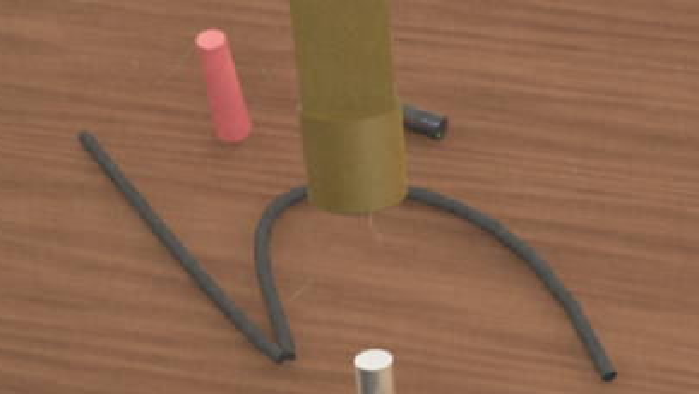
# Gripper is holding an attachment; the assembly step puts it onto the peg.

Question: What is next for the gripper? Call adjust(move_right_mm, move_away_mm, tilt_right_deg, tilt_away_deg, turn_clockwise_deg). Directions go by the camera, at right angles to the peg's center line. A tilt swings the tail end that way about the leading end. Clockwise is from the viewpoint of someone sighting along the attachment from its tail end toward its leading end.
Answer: adjust(0.0, 0.0, 0, 0, 0)
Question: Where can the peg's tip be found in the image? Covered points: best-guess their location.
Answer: (373, 359)
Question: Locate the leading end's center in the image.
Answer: (358, 195)
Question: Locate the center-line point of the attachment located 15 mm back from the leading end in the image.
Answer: (346, 76)
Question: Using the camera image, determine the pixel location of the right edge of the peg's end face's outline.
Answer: (392, 358)
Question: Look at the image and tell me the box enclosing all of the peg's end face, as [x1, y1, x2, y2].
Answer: [354, 350, 392, 369]
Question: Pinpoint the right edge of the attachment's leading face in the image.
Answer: (407, 191)
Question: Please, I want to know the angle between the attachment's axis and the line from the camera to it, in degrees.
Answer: 67
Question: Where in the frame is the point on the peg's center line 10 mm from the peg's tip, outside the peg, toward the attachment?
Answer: (367, 296)
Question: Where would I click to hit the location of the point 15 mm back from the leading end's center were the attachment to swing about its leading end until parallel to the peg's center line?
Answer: (346, 76)
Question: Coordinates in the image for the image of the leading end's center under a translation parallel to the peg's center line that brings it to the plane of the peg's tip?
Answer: (373, 360)
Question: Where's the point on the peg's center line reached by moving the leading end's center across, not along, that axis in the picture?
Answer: (358, 195)
